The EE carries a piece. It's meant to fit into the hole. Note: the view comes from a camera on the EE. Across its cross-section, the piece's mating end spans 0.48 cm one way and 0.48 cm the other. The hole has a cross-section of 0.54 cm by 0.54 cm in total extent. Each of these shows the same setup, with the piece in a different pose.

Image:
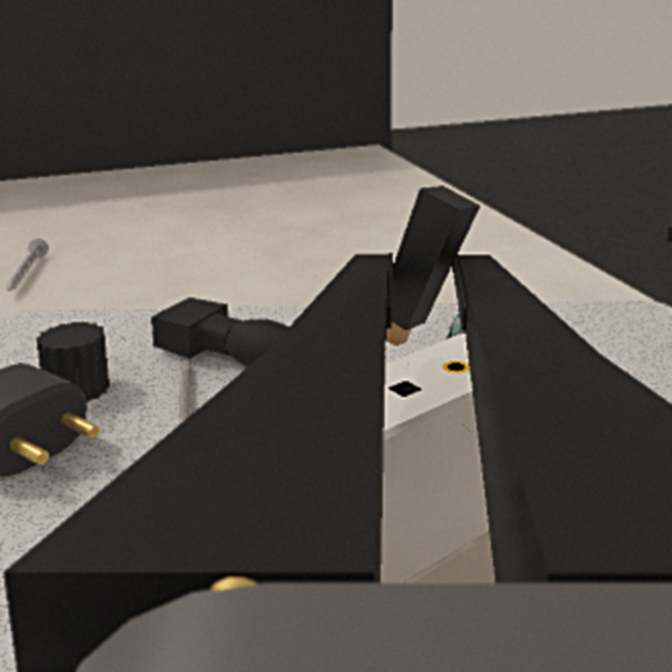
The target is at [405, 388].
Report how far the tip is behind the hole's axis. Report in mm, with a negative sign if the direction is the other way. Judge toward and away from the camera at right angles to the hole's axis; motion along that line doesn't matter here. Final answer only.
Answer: -4

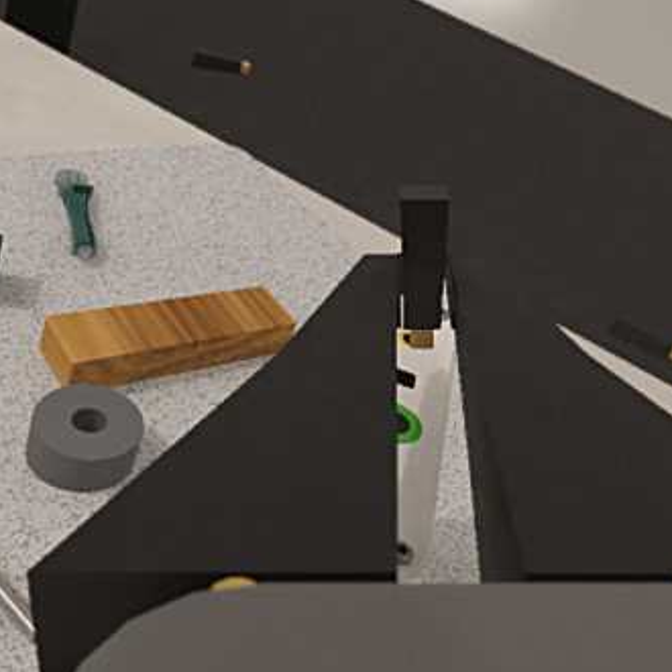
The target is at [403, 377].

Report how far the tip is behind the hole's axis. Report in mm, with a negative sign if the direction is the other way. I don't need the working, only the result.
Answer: -4

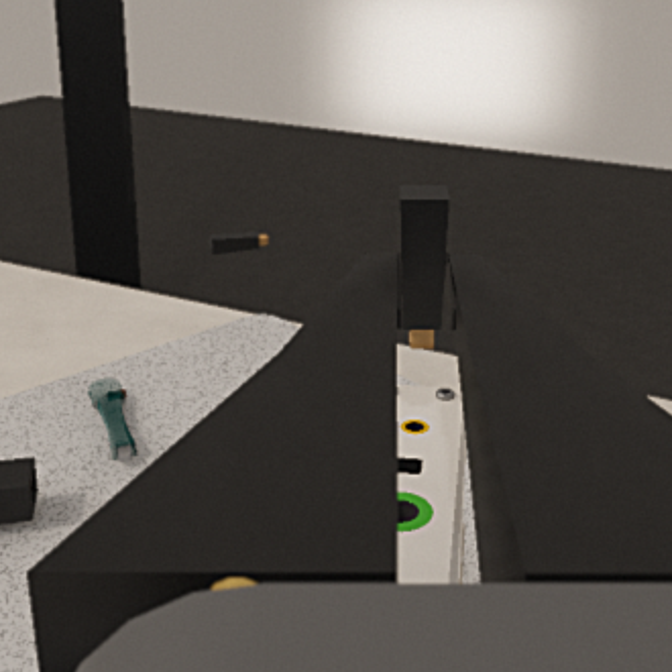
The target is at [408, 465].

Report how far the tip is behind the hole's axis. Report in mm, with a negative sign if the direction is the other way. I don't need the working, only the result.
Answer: 11

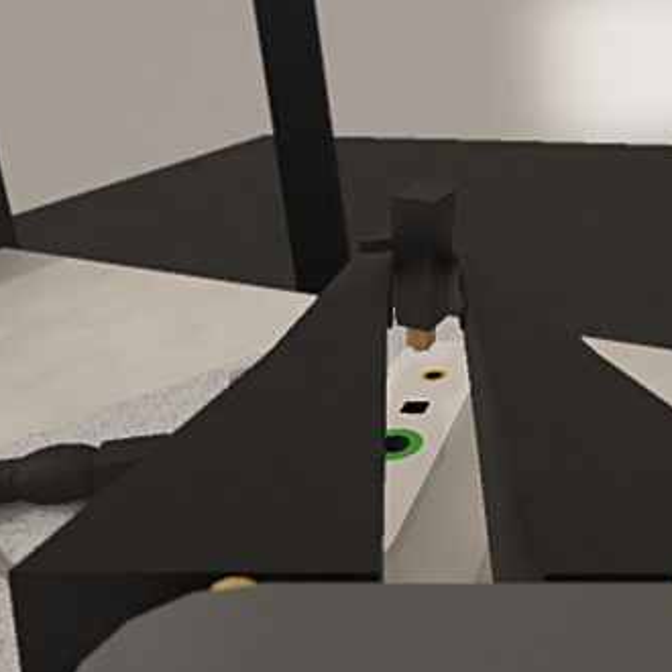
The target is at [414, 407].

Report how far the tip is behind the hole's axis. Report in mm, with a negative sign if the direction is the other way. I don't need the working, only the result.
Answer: -5
